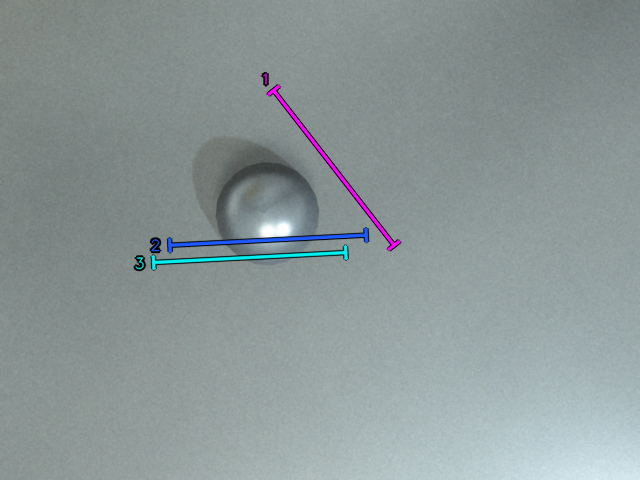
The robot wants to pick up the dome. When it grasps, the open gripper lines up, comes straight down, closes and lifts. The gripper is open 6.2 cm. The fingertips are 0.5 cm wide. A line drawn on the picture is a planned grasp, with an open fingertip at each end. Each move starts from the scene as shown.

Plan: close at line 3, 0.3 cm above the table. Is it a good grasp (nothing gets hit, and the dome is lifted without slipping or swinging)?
No.

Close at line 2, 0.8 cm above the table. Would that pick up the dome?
No.
